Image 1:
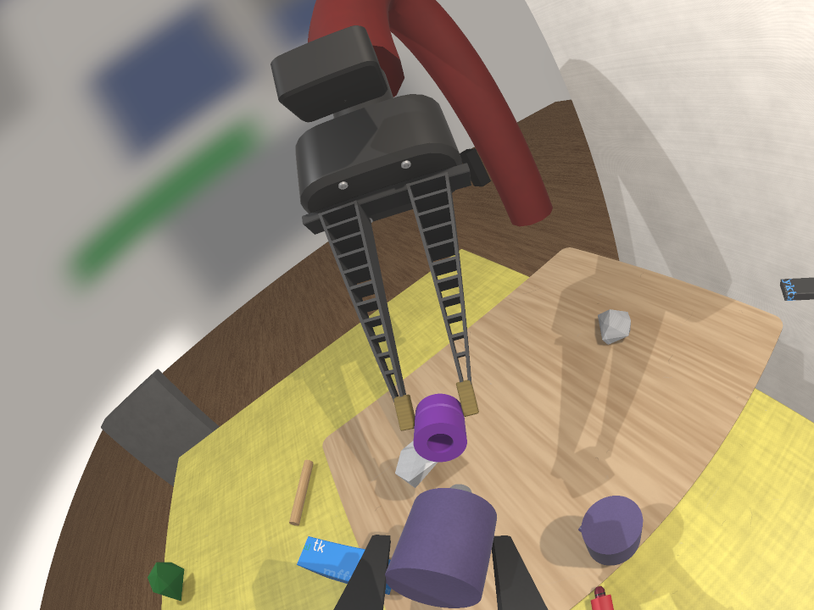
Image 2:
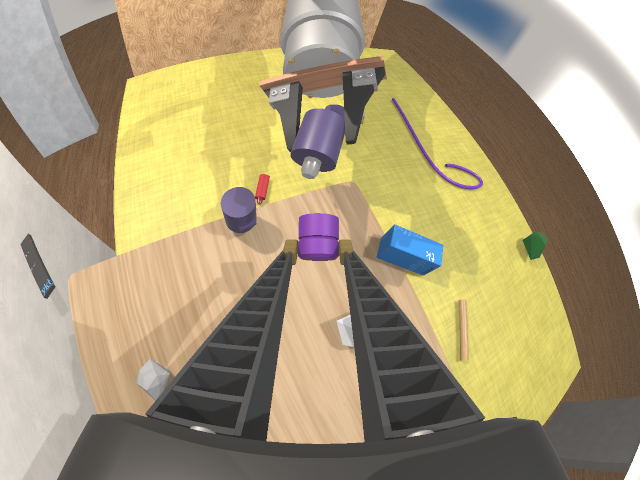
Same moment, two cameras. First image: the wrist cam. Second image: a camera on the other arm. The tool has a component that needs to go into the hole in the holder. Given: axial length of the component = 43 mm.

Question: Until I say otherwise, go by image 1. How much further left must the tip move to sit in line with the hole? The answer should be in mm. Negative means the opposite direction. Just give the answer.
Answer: +7
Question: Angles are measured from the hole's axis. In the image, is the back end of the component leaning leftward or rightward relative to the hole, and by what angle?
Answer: Leftward, 14°
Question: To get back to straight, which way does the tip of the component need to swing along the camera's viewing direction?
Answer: Away from the camera
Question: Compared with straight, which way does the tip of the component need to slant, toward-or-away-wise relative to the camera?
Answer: Away from the camera
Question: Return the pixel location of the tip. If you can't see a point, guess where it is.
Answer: (460, 490)
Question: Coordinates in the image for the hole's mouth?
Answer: (440, 443)
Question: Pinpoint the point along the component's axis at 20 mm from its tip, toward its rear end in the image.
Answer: (449, 533)
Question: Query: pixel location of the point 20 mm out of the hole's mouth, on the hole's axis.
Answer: (440, 476)
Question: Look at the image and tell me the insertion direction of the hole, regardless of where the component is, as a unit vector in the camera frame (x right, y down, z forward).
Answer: [0.06, -0.34, 0.94]
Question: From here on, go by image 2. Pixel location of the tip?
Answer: (308, 176)
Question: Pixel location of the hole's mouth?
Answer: (318, 218)
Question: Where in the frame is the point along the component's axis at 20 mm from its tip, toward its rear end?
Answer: (316, 149)
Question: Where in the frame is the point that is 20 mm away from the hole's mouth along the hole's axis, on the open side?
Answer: (319, 187)
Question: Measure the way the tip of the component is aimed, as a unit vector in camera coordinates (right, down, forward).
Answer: [-0.26, 0.95, -0.17]
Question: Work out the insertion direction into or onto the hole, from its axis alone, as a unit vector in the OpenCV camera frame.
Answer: [-0.01, 0.98, -0.20]
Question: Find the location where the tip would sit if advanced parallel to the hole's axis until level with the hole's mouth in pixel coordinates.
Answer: (306, 219)
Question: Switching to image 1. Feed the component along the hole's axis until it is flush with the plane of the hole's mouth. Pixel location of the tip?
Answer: (457, 443)
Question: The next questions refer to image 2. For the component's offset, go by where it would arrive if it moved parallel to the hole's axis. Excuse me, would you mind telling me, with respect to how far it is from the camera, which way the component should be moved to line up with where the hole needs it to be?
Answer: Nearer the camera
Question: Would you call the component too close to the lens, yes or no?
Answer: No
